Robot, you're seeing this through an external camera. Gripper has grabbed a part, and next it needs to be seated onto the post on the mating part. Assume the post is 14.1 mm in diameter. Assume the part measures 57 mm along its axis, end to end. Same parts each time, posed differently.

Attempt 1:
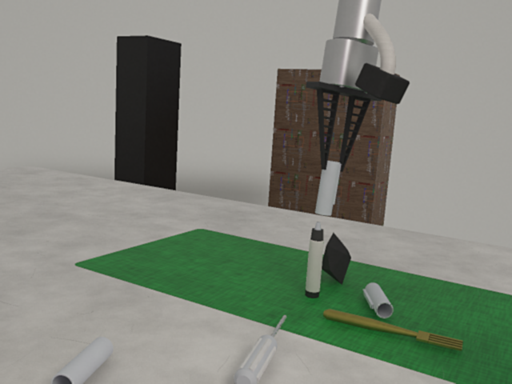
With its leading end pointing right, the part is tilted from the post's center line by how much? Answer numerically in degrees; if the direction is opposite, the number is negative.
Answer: -4
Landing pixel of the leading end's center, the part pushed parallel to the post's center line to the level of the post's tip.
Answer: (322, 222)

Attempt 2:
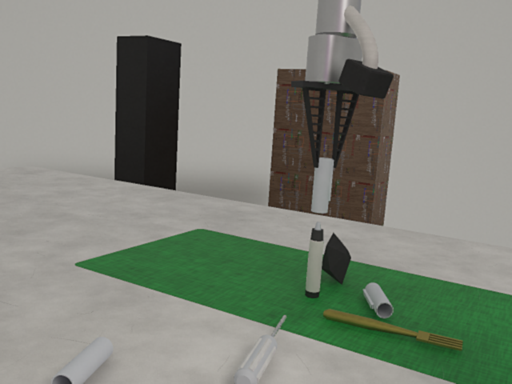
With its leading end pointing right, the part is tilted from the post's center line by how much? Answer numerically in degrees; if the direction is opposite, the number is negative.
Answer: 0
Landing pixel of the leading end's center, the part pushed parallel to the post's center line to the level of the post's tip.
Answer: (318, 222)

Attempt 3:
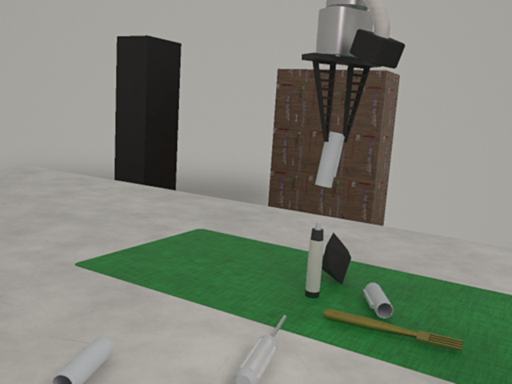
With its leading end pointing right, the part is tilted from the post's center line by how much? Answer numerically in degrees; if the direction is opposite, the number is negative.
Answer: -8
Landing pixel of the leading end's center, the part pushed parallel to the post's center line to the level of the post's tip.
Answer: (320, 222)

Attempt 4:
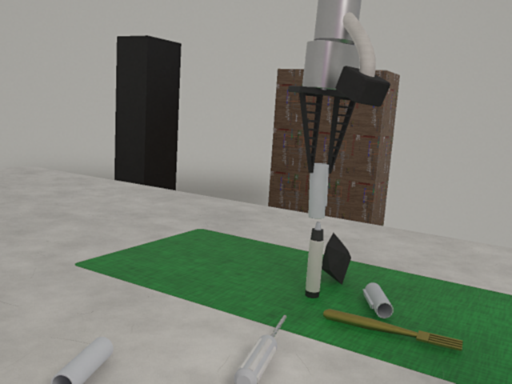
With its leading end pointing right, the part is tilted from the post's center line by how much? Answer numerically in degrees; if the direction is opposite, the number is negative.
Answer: 2
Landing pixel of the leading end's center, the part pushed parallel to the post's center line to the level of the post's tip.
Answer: (316, 222)

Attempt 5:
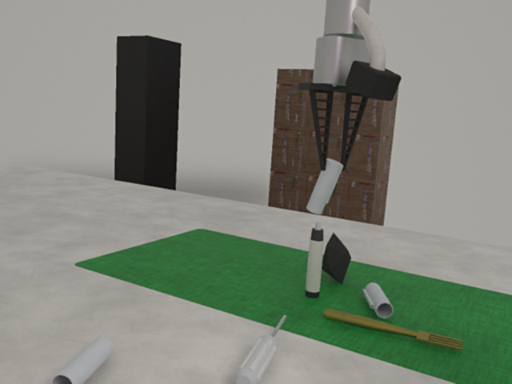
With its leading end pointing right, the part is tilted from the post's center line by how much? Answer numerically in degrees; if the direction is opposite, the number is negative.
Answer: -17
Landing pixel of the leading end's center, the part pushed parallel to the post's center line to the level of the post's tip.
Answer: (312, 221)
